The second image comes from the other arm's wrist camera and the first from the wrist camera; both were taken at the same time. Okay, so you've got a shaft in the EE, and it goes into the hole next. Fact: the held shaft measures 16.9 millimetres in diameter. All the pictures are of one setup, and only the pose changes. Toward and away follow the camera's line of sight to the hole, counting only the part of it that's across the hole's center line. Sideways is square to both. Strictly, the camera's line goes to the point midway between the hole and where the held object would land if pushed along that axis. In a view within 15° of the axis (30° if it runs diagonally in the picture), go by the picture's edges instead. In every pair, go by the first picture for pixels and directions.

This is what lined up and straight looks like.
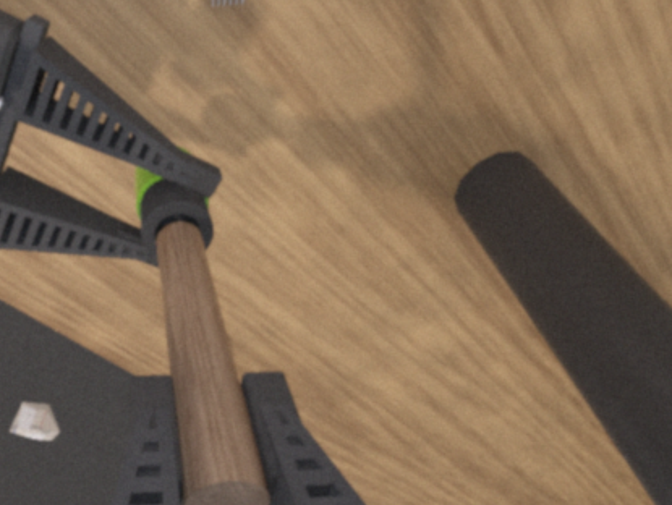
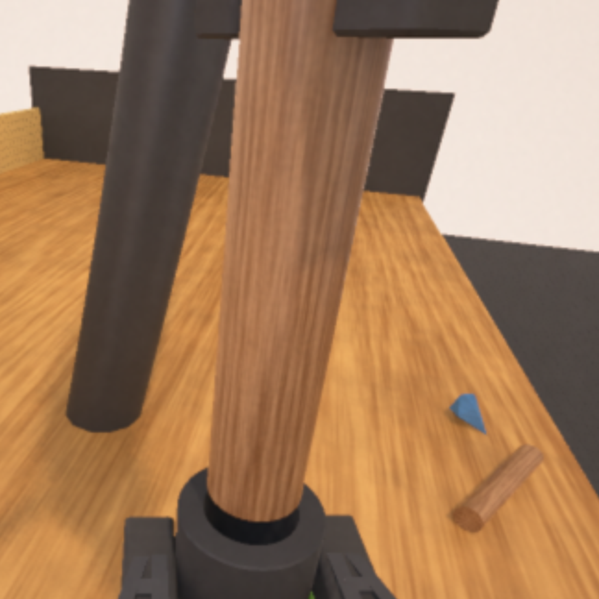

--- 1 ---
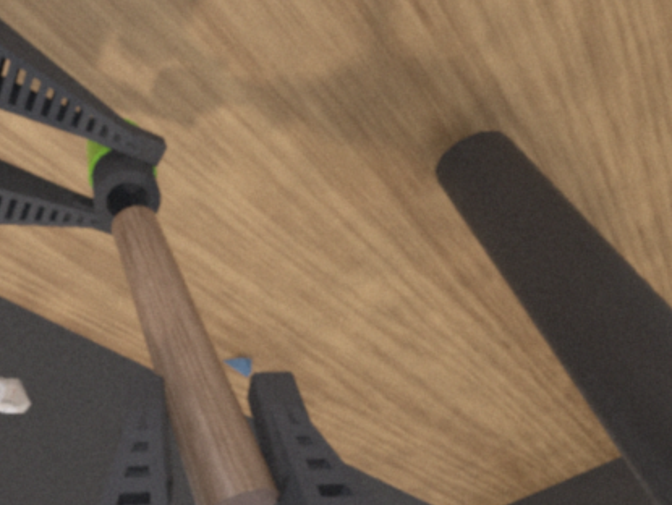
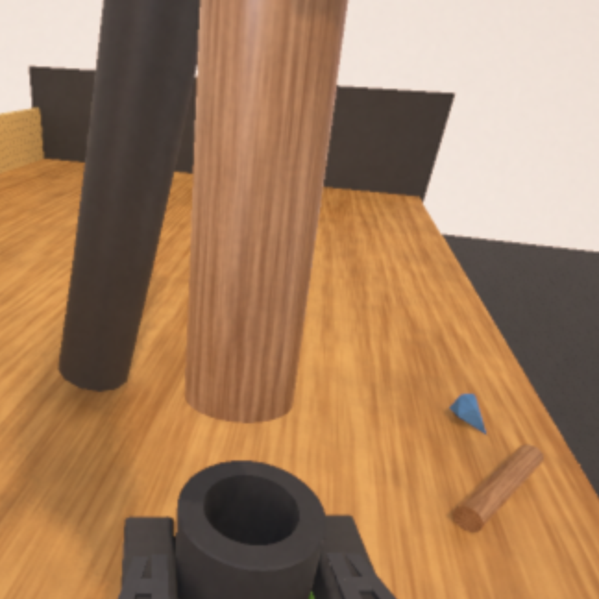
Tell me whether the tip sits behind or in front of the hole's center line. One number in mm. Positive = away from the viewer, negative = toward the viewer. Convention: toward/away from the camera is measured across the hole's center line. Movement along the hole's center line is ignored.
-5.3
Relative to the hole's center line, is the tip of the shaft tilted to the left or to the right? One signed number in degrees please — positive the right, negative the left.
-6
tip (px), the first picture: (134, 226)
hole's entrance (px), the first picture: (127, 201)

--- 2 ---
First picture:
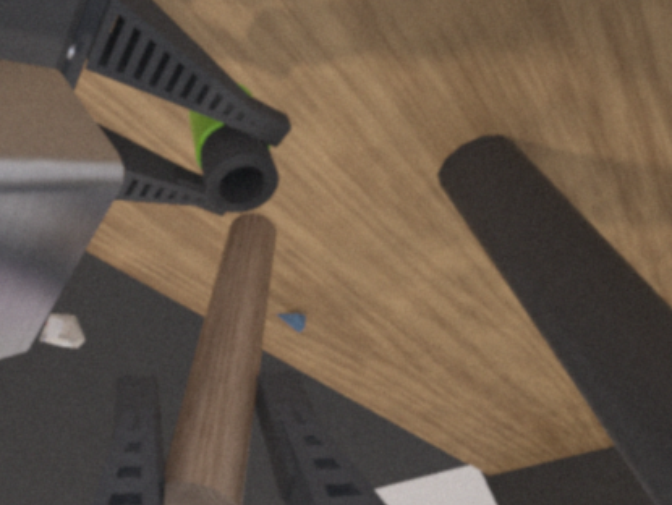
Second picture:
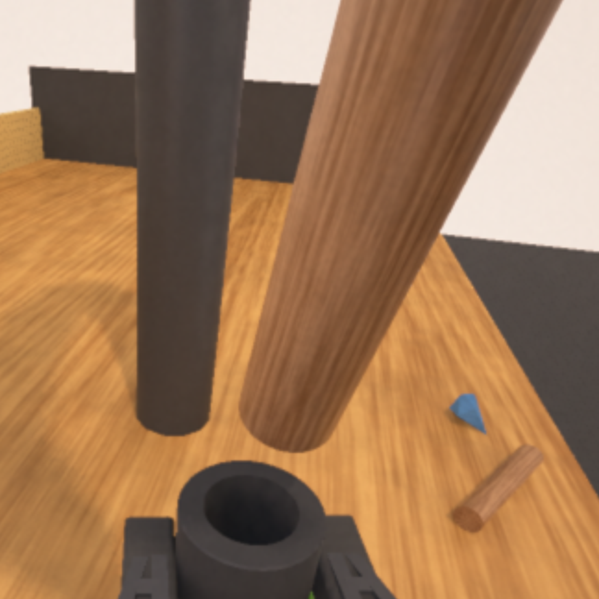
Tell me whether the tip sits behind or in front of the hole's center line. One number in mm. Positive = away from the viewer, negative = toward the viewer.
6.1
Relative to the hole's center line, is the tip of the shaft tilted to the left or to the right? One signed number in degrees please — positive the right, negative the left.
14
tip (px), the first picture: (252, 233)
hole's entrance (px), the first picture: (242, 185)

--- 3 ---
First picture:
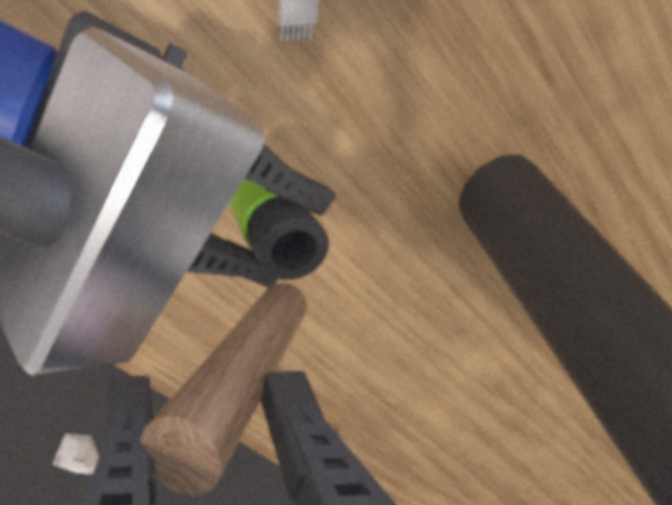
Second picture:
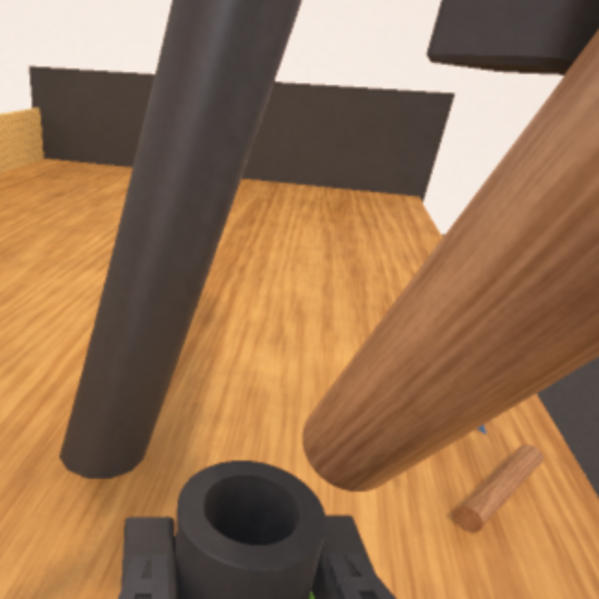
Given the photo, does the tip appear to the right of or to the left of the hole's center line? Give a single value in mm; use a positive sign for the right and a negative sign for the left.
-13.2
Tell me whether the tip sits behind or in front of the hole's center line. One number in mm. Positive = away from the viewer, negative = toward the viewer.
9.1
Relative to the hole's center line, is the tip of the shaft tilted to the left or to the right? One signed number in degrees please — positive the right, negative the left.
17
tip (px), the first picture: (283, 304)
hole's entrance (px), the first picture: (294, 250)

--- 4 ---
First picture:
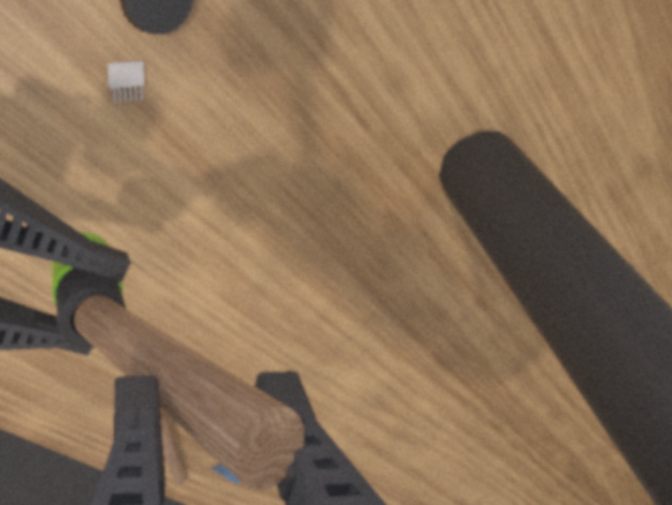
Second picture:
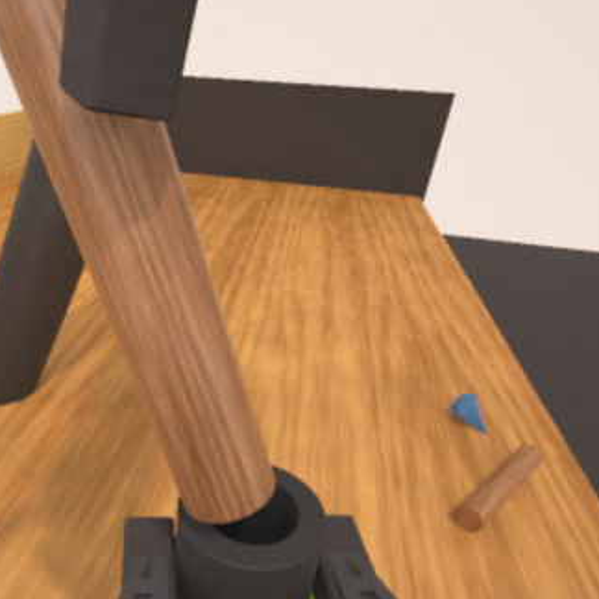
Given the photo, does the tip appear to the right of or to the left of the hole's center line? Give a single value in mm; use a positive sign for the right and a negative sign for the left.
1.4
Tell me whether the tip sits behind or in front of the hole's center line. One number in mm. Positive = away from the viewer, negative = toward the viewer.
-4.7
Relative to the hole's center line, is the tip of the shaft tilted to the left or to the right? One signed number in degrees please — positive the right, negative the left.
-17
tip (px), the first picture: (96, 317)
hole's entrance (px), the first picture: (93, 320)
